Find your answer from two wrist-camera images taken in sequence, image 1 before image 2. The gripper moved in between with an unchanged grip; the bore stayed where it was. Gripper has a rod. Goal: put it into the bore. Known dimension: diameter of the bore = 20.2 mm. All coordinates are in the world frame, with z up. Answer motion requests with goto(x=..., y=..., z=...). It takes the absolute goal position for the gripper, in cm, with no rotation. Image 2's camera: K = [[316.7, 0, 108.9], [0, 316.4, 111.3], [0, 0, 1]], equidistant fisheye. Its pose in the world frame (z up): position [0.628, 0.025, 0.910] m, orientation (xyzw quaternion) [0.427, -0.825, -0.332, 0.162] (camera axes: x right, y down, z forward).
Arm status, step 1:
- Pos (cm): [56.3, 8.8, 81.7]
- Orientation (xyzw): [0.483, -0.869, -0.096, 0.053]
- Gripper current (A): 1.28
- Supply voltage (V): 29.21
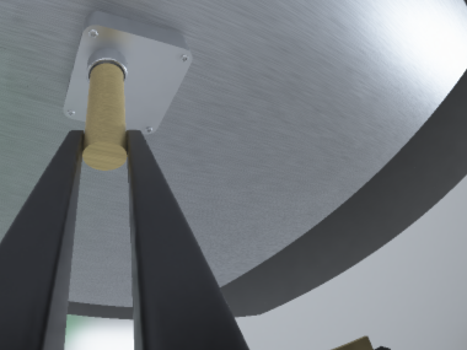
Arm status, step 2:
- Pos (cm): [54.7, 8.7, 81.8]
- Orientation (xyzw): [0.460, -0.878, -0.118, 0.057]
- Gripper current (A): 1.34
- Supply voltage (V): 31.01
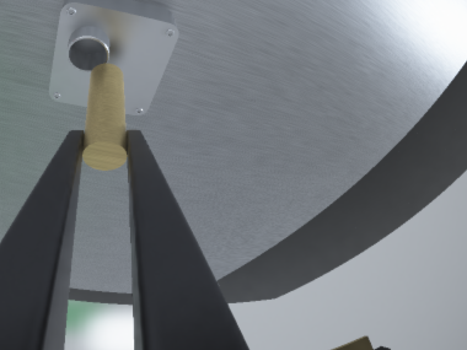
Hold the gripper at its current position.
goto(x=54.7, y=8.7, z=81.8)

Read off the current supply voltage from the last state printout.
31.01 V

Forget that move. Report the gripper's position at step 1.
[56.3, 8.8, 81.7]
